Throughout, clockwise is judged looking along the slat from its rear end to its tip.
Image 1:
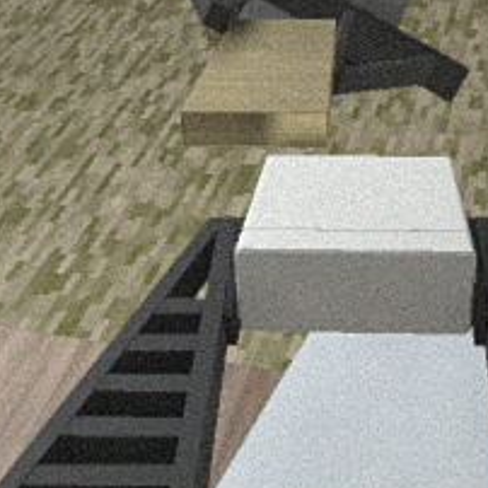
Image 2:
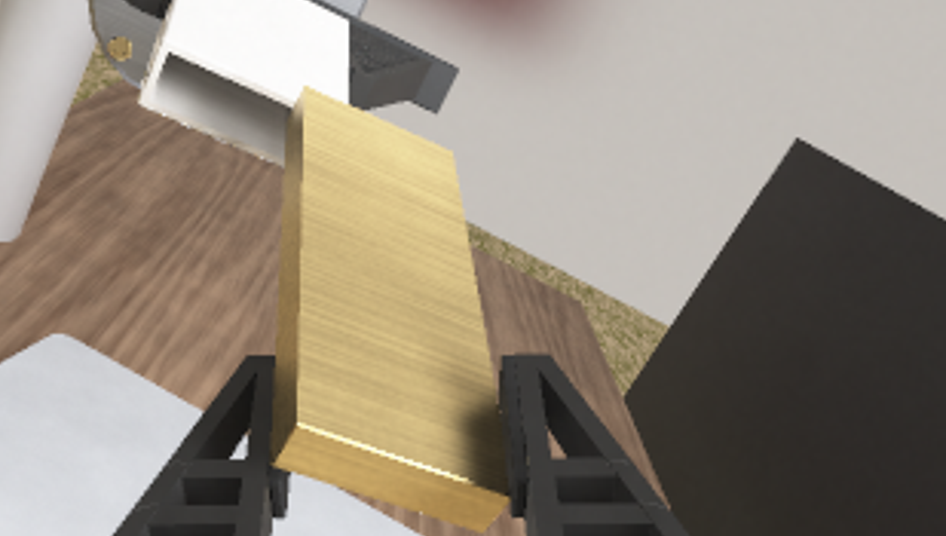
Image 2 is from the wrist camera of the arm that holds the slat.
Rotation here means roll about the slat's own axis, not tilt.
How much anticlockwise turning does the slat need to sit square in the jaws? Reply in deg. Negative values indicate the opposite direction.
28
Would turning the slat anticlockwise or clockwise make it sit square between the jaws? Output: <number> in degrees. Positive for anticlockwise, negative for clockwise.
28
